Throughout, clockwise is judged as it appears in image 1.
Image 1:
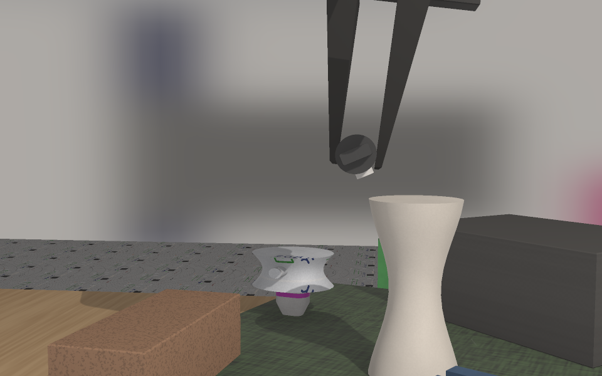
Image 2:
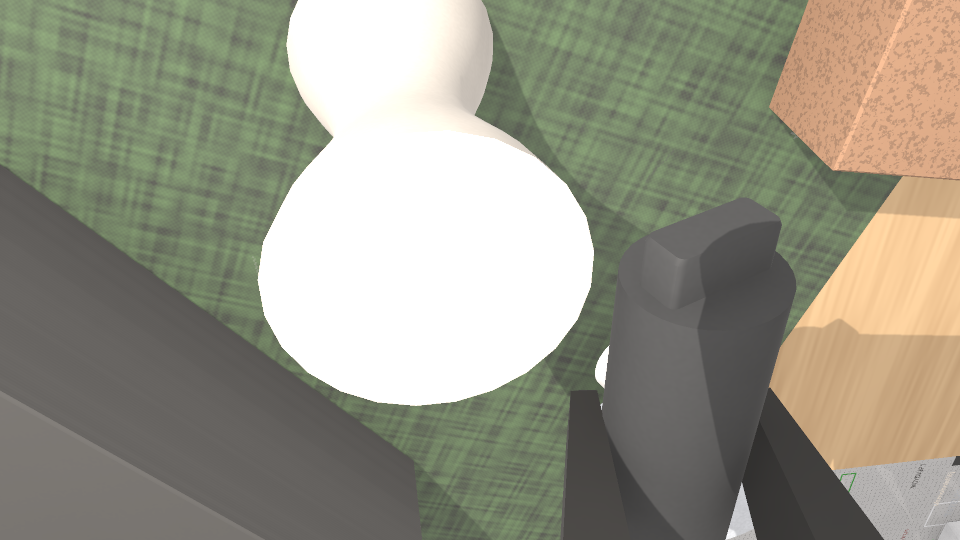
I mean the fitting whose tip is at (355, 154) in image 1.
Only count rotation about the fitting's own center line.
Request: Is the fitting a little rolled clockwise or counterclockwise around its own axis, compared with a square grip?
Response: Counterclockwise
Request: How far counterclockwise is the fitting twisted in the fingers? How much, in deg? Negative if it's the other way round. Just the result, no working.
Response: +30.0
